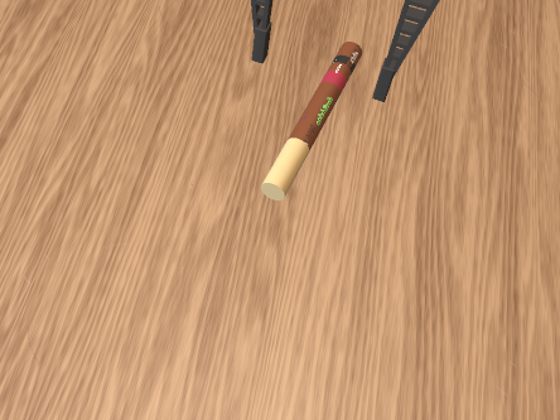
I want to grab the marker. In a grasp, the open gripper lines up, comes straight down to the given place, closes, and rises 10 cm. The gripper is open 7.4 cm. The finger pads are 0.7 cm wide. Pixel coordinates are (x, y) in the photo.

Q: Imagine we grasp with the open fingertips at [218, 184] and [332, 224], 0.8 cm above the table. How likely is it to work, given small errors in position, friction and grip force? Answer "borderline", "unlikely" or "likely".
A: unlikely
